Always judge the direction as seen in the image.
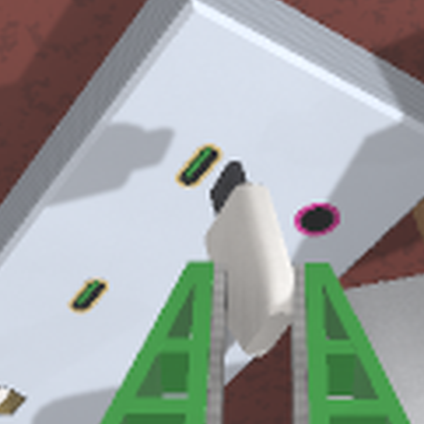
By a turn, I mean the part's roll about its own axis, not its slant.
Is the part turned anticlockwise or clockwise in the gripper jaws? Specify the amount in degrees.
26° clockwise
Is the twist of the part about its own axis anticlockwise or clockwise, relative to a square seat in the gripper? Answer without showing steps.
clockwise
